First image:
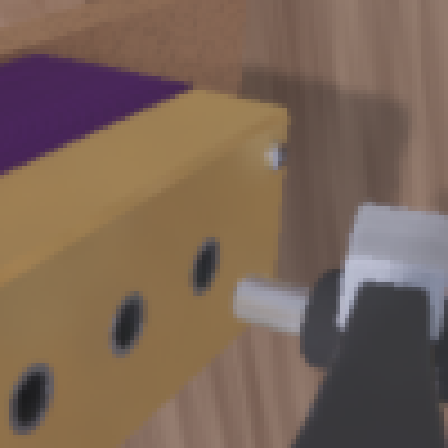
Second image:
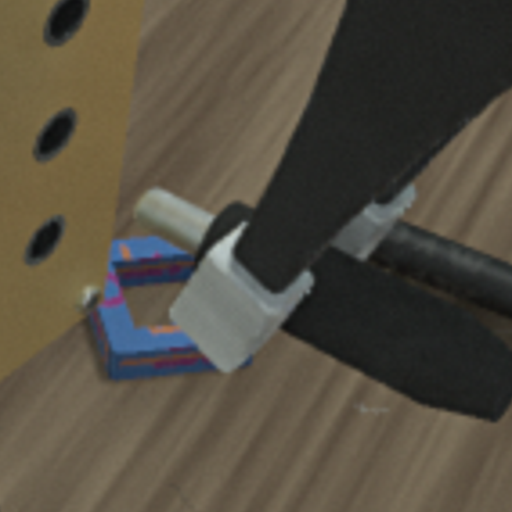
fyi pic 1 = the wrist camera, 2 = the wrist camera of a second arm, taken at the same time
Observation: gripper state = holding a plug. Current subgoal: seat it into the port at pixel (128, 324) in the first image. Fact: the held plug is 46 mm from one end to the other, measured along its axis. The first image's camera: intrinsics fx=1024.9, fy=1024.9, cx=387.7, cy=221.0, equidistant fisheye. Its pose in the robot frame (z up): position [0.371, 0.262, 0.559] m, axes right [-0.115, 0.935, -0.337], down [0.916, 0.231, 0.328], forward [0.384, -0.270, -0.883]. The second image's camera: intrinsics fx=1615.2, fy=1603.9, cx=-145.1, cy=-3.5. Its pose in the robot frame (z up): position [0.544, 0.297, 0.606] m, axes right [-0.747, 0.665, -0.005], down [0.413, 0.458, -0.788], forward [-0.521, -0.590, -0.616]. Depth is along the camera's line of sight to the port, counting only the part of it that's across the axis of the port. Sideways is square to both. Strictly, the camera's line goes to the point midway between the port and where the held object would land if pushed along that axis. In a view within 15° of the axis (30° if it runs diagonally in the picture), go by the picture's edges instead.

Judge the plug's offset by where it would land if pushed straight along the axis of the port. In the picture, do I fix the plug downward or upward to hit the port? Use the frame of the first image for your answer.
Fix it downward in the picture.
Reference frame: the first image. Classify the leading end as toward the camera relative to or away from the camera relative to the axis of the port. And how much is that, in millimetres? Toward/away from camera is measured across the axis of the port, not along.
Away, 3 mm
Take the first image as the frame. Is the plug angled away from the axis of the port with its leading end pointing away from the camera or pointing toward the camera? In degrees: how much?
Away, 7°
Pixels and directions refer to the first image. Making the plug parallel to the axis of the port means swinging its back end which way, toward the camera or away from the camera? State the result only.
Away
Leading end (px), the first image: (241, 295)
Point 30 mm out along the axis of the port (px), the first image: (368, 399)
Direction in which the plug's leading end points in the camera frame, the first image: [-0.90, -0.20, 0.39]
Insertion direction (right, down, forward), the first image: [-0.93, -0.23, 0.27]
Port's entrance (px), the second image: (55, 135)
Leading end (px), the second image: (143, 205)
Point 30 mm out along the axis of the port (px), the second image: (254, 271)
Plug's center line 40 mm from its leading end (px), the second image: (452, 362)
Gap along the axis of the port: 11 mm
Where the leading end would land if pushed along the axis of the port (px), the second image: (74, 157)
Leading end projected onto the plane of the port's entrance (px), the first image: (157, 270)
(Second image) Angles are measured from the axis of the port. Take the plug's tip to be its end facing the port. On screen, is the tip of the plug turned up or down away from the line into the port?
down
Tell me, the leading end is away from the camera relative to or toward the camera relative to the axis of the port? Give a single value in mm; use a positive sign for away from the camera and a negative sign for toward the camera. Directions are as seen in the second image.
8
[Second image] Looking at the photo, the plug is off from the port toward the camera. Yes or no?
No
